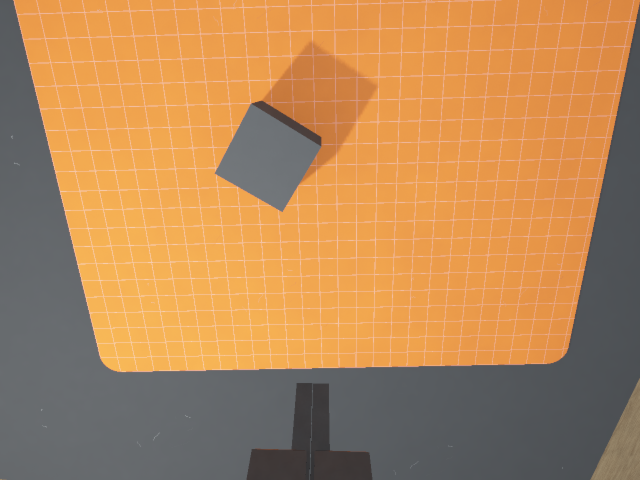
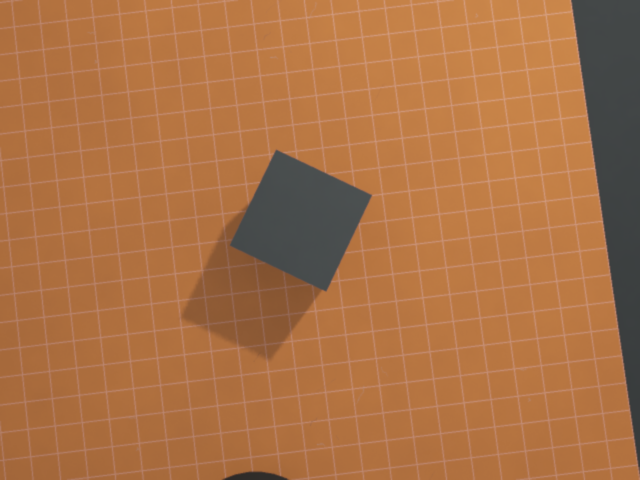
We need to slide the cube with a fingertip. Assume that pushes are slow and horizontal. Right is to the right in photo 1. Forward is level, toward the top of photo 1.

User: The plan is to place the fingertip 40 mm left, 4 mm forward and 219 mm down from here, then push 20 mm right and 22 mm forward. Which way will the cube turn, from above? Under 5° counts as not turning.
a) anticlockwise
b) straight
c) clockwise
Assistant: a
